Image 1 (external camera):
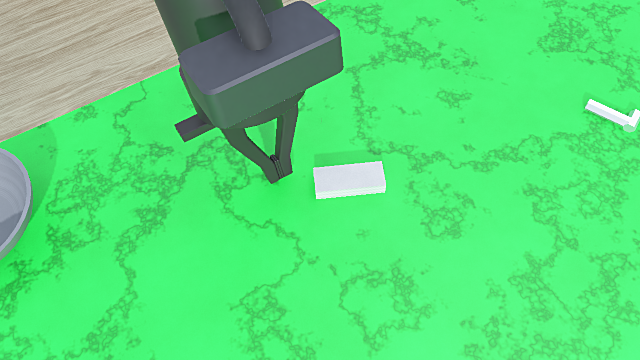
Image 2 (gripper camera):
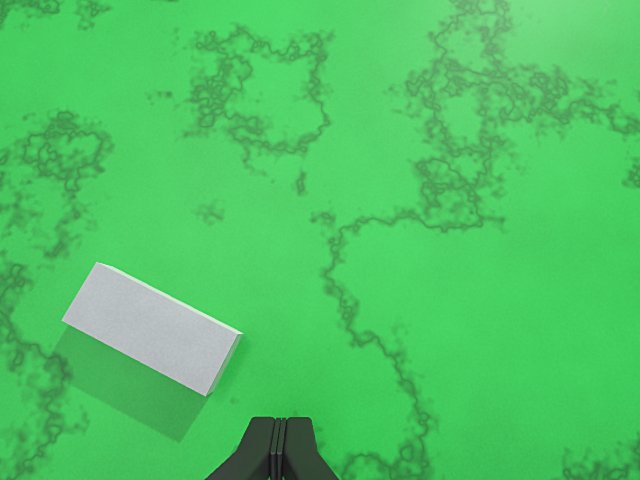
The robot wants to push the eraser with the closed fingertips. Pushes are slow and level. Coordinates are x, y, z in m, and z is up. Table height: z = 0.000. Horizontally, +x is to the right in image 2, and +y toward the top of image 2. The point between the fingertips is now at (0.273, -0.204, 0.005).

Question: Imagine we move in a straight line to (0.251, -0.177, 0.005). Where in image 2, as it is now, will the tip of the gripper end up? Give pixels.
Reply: (213, 342)

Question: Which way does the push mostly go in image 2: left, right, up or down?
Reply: up

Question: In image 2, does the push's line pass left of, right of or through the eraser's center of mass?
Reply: Right of it

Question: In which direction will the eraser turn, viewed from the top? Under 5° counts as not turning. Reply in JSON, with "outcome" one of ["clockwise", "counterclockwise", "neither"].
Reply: {"outcome": "counterclockwise"}
